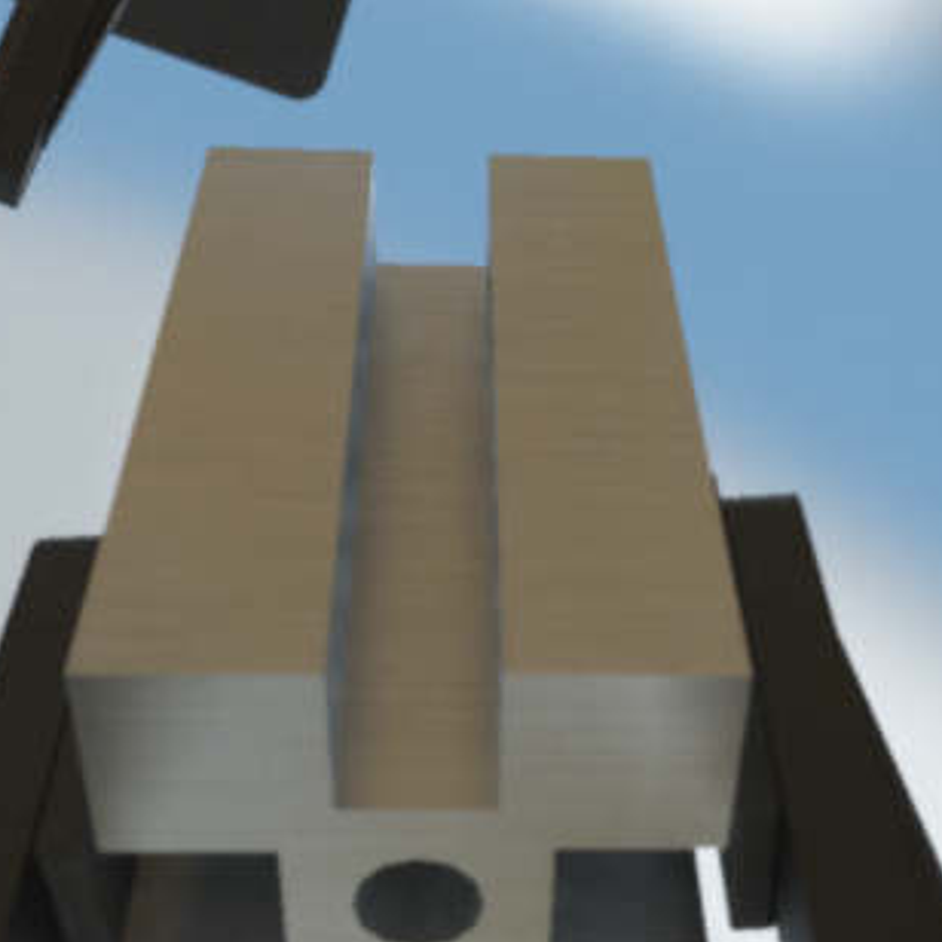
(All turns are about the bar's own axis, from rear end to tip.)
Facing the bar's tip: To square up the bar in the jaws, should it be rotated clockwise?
Yes
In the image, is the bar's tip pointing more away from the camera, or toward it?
Away
